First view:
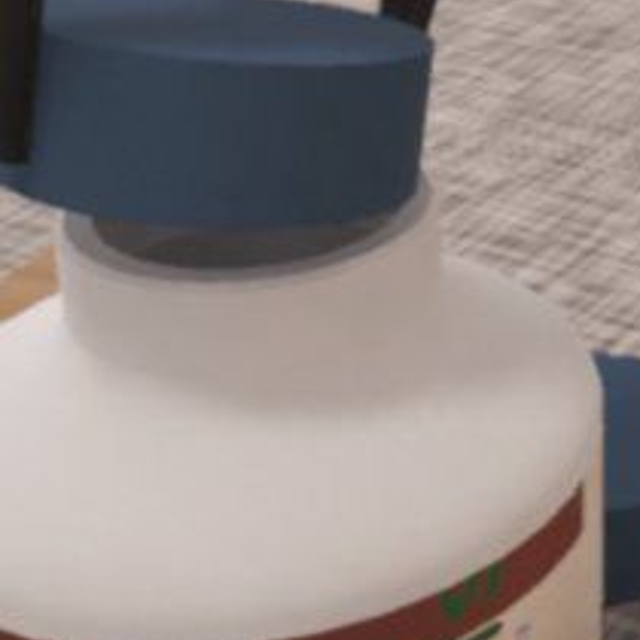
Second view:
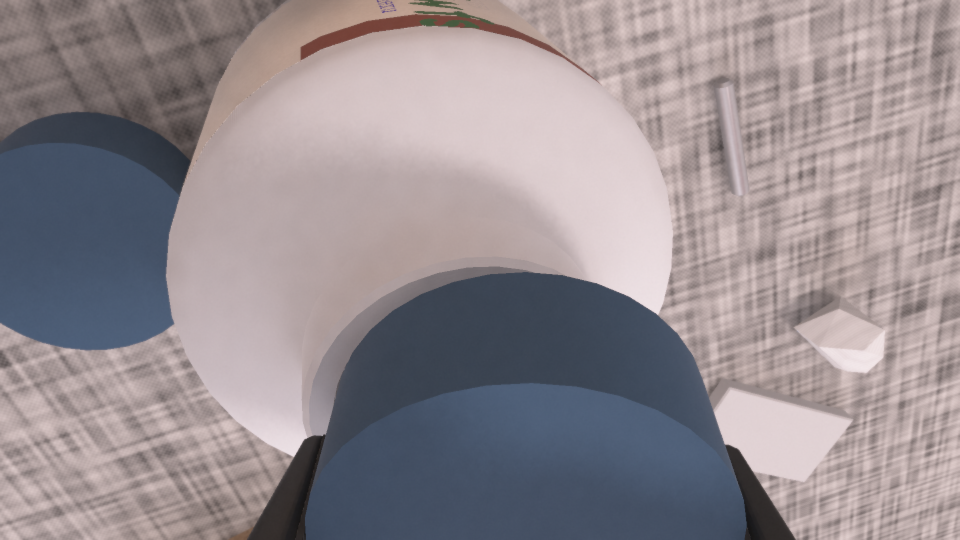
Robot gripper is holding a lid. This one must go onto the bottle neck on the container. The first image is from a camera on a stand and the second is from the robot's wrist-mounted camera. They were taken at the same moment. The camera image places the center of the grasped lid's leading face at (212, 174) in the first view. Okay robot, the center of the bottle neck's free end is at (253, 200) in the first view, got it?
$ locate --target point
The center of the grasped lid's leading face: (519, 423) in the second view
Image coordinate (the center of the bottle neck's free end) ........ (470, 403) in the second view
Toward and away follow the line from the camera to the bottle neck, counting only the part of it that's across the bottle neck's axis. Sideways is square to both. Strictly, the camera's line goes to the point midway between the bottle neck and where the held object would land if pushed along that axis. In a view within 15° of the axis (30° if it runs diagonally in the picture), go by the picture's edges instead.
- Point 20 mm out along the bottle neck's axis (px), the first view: (245, 74)
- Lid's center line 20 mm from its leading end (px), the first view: (226, 37)
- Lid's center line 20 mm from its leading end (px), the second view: (523, 533)
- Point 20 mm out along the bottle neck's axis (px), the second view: (497, 497)
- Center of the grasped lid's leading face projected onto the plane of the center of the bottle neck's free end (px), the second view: (509, 396)
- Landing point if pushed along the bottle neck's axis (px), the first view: (215, 215)

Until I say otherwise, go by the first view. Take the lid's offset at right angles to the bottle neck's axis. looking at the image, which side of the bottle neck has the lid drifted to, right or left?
left

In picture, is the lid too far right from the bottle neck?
No

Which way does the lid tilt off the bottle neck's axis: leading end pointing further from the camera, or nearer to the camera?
Nearer

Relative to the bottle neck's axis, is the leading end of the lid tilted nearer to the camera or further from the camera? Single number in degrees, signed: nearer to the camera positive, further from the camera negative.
10

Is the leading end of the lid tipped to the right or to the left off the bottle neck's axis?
Left

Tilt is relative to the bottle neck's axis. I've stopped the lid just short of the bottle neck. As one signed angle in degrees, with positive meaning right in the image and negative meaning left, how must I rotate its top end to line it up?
-9°

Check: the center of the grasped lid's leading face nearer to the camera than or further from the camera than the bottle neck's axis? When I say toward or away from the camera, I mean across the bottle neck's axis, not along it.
Nearer

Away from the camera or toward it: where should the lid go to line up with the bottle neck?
Away from it

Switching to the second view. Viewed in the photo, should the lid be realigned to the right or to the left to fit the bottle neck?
Left

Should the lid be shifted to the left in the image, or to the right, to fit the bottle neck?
It should be shifted to the left.
